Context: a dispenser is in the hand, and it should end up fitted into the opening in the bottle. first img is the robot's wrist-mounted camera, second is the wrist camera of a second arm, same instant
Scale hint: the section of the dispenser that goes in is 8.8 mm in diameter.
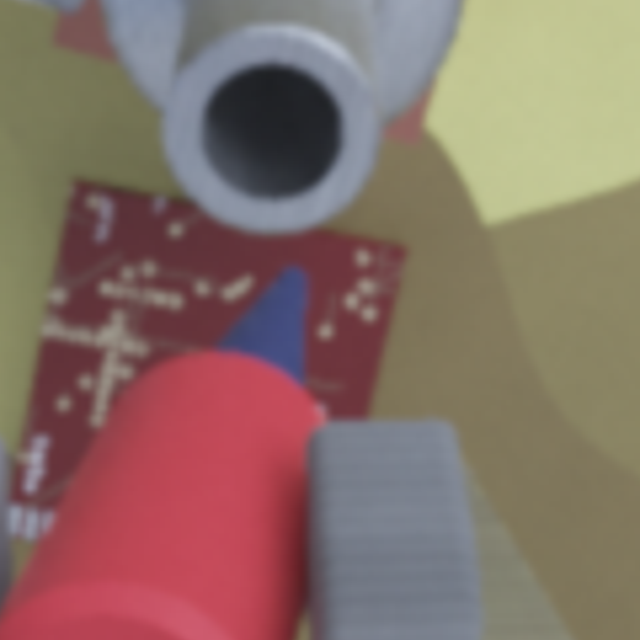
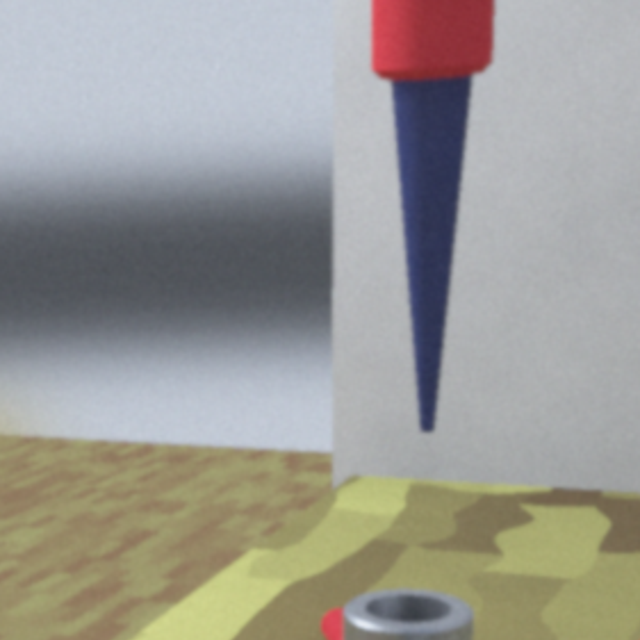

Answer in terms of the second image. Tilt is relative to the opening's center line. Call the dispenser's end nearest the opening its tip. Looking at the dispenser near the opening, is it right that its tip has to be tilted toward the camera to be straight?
Yes

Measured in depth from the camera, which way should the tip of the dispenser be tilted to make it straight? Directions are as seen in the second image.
Toward the camera

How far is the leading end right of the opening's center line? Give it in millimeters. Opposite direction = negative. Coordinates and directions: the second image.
1.7

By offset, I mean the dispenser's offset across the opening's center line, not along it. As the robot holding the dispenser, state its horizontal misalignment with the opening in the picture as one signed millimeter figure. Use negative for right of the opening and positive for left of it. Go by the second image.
-1.7 mm

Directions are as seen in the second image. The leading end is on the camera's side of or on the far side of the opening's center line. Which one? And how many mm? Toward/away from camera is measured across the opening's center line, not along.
far side, 3.8 mm

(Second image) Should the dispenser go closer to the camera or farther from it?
Closer
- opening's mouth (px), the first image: [272, 132]
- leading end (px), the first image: [293, 279]
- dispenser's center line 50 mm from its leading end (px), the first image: [193, 527]
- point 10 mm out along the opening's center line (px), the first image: [269, 173]
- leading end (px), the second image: [427, 430]
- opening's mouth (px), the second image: [408, 608]
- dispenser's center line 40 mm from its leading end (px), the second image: [431, 73]
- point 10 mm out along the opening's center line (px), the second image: [410, 531]
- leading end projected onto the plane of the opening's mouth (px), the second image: [422, 598]
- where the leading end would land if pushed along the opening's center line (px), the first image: [296, 181]

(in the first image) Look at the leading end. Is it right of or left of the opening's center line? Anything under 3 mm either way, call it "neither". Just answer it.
neither

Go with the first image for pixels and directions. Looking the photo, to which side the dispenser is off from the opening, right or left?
Right
